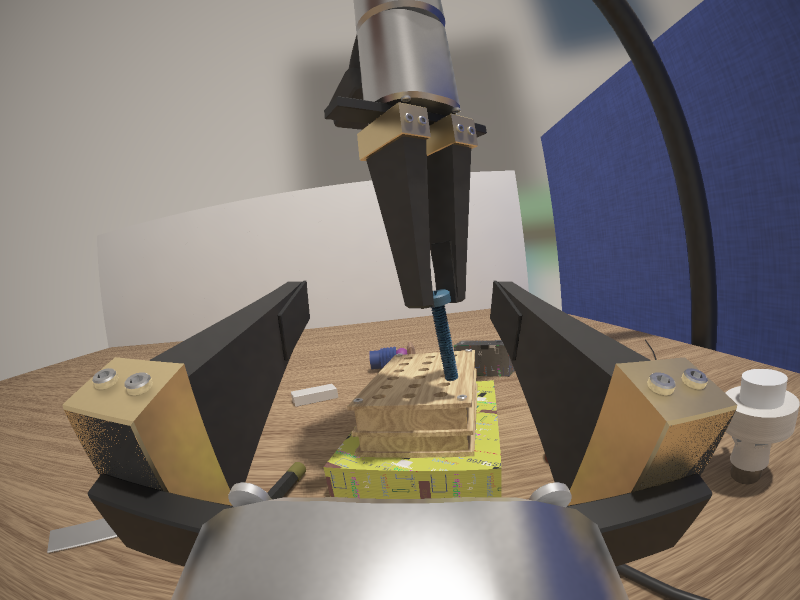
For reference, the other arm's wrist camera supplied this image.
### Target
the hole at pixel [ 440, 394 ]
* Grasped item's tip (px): (451, 378)
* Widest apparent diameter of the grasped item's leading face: 13 px
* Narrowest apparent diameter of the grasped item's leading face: 6 px
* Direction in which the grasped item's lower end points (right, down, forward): [0.22, 0.95, 0.23]
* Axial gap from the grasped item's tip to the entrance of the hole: 12.1 mm
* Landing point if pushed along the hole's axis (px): (453, 397)
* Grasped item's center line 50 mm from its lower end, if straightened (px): (444, 291)
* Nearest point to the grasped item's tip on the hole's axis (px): (439, 375)
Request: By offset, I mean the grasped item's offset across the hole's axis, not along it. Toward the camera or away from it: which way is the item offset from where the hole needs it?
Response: Toward
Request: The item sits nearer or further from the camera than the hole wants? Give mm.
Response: Nearer, 7.8 mm.
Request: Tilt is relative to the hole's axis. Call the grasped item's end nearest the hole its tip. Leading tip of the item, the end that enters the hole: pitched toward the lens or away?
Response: Away
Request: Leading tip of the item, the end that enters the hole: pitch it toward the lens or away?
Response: Toward the lens
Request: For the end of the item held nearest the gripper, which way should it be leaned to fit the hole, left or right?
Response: right
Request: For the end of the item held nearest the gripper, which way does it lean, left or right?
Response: left
